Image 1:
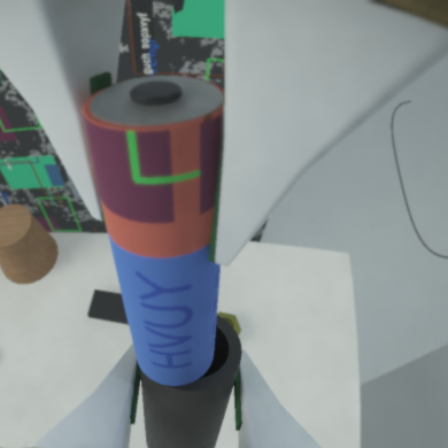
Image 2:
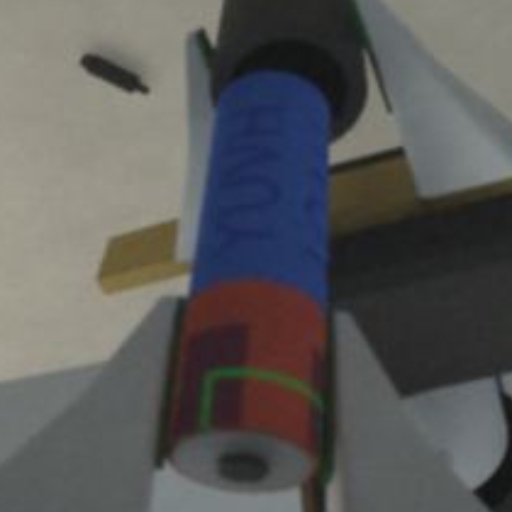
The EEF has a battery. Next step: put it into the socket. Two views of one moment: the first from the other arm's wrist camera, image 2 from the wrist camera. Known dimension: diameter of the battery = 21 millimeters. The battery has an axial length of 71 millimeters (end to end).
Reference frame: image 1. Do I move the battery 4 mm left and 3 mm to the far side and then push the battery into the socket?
No. That move goes the wrong way. Swing the battery's back end 3.5° right and 5.7° to the far side, pivoting on its tip. Shift the battery 4 mm right and 3 mm to the far side. Then push it straight in.
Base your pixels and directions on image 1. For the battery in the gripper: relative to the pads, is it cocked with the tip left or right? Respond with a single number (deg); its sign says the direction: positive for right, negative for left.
0.7
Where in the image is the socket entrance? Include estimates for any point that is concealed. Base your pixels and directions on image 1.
(190, 346)
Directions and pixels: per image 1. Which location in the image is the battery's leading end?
(174, 351)
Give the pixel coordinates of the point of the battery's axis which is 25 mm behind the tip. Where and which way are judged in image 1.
(170, 293)
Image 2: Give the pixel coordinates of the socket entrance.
(288, 90)
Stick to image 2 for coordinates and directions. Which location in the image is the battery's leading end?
(272, 114)
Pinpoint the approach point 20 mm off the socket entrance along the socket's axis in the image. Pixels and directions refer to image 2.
(286, 156)
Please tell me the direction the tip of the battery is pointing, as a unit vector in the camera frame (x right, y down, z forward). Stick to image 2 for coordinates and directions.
[0.09, -0.81, 0.58]
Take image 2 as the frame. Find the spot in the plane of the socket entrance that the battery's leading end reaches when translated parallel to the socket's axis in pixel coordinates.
(273, 110)
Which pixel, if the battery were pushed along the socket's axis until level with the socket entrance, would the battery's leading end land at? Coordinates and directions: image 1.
(174, 354)
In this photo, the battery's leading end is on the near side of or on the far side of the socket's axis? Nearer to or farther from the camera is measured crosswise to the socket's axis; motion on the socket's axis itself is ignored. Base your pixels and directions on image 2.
Far side
